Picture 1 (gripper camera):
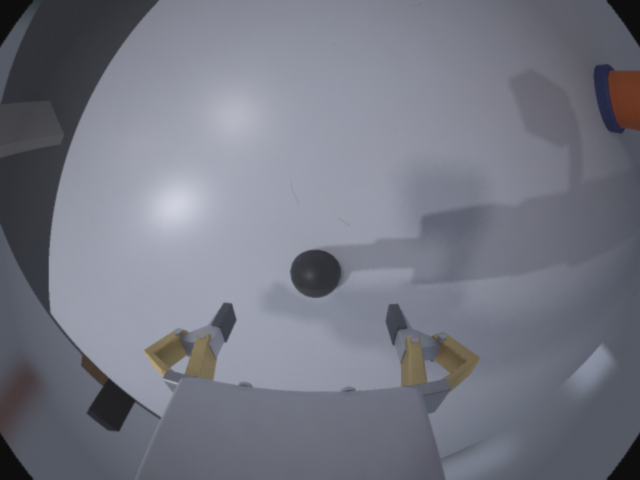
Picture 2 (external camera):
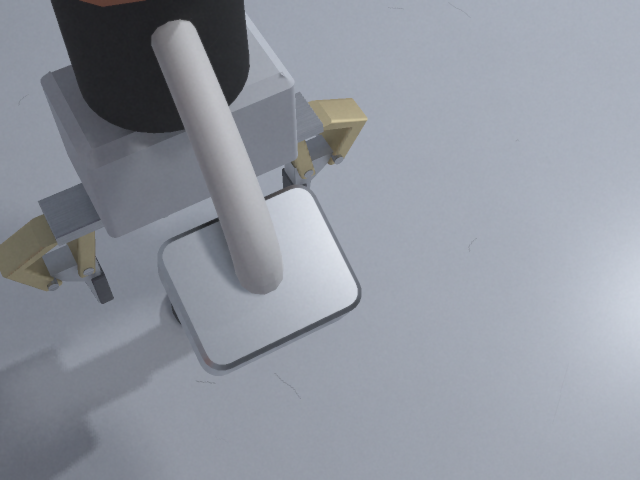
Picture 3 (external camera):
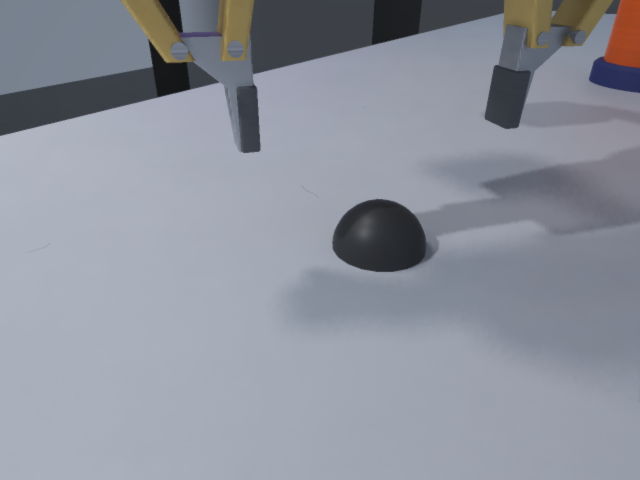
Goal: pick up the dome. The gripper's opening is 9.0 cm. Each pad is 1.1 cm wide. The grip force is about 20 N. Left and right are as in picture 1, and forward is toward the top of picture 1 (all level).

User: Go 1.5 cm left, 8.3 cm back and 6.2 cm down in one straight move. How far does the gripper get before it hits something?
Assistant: About 8.1 cm
